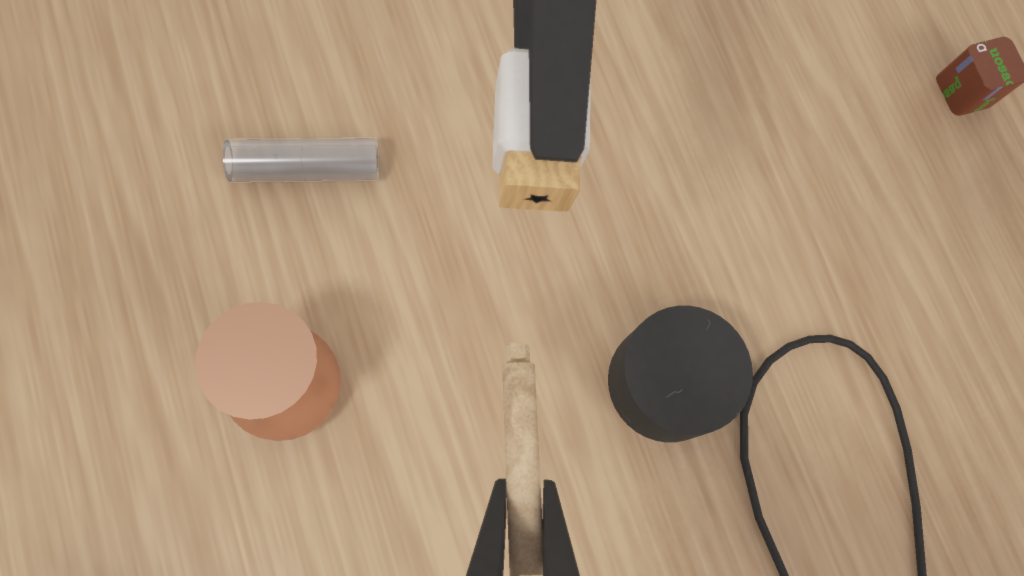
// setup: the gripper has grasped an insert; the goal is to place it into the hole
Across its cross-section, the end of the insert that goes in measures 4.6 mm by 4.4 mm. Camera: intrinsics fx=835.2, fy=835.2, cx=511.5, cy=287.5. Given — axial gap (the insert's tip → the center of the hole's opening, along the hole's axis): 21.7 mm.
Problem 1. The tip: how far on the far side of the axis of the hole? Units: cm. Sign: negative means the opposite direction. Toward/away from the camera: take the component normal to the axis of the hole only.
2.46
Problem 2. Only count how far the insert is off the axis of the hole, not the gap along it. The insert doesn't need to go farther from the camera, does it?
No, it doesn't.
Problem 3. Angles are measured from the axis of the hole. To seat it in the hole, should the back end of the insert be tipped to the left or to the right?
left
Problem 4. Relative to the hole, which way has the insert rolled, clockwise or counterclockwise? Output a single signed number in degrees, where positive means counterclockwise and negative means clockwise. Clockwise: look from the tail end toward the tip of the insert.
7
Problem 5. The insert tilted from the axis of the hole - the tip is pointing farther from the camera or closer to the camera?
farther
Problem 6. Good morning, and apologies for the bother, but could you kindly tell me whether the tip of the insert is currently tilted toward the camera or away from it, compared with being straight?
Away
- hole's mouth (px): [538, 198]
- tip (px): [517, 344]
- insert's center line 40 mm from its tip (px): [526, 561]
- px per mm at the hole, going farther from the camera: 1.8
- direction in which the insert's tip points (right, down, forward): [-0.04, -0.94, 0.33]
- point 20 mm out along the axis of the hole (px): [534, 314]
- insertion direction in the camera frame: [0.03, -0.98, 0.21]
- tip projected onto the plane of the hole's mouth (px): [521, 236]
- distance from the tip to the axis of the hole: 2.47 cm
